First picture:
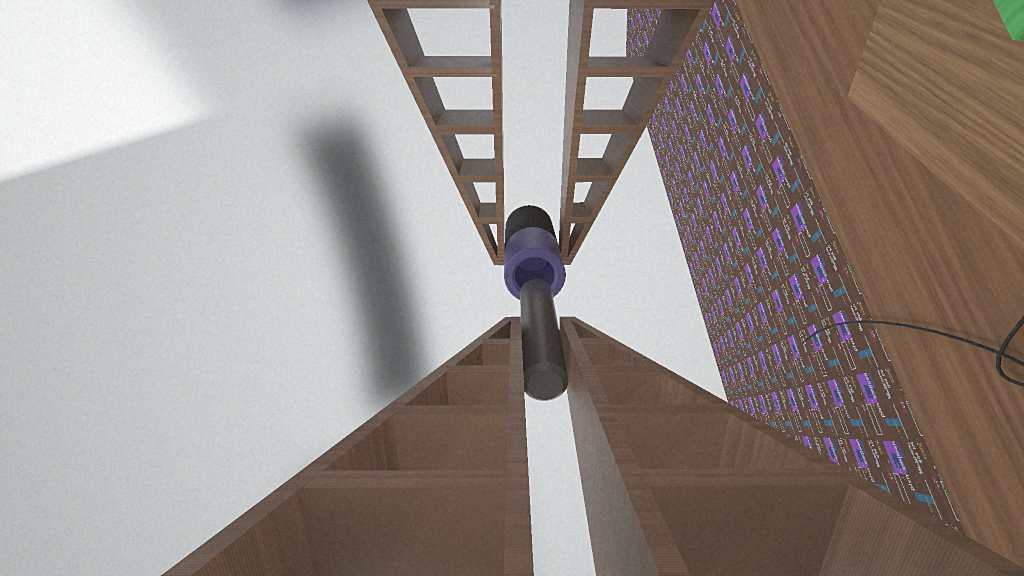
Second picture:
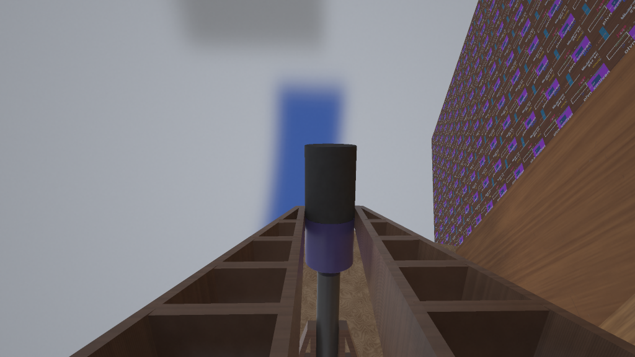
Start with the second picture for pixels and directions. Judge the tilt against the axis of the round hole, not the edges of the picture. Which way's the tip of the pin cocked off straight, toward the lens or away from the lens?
Away

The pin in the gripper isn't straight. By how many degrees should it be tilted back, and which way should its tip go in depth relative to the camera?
3°, tip toward the camera

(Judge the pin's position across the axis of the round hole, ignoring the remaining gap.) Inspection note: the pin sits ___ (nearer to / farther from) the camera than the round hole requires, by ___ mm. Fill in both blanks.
Farther from, 3.0 mm

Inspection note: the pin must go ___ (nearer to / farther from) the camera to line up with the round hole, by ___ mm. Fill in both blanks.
Nearer to, 3.0 mm
